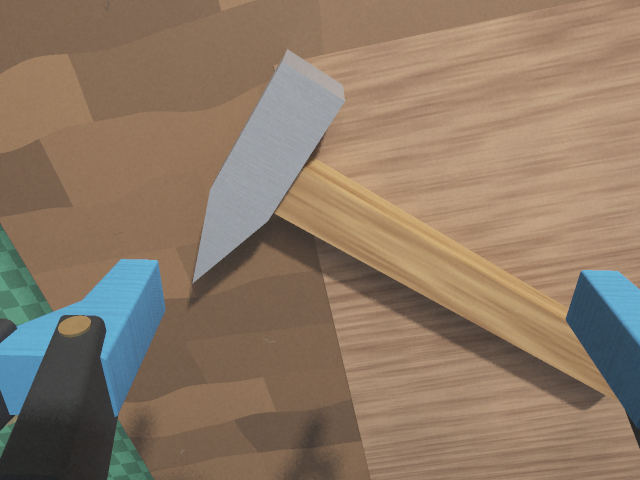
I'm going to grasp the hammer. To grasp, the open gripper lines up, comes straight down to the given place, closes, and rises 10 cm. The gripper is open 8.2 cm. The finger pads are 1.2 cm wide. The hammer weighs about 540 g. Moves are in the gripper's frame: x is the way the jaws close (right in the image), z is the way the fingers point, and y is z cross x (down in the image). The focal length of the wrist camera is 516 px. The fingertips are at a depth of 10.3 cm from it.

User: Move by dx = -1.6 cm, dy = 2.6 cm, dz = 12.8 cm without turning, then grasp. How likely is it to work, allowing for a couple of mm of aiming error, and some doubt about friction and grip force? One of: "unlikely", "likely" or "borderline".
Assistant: borderline
